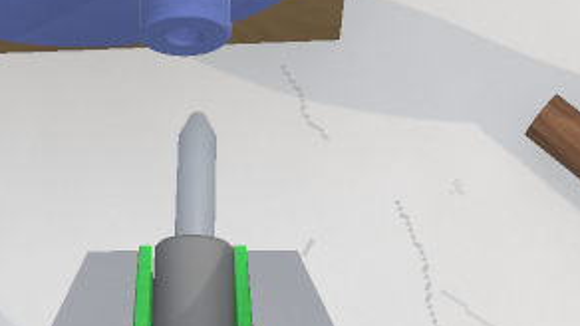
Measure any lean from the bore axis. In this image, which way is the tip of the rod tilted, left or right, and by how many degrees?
Right, 2 degrees

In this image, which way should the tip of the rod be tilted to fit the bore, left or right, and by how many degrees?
Left, 2 degrees

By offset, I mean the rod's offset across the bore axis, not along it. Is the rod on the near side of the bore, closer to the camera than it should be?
No

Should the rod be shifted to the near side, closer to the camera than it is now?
Yes

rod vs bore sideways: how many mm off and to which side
1.7 mm, right

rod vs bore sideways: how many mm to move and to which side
1.7 mm, left

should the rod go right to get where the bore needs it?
no
